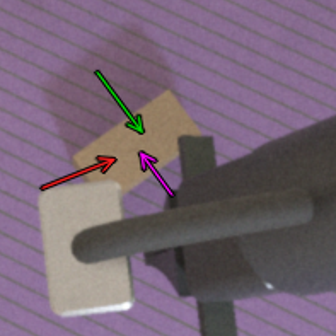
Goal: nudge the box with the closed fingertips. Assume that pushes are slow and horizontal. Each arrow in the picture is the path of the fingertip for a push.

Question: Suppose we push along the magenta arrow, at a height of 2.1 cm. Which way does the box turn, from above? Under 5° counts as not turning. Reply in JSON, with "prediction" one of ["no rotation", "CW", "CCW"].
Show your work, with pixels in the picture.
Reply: The push goes from (172, 194) to (141, 153).
In the picture, it goes mostly up.
The center of mass is at (135, 149).
The push's line passes through the center of mass.
Pushing up, through the center of mass, slides it with almost no turn.
Answer: {"prediction": "no rotation"}
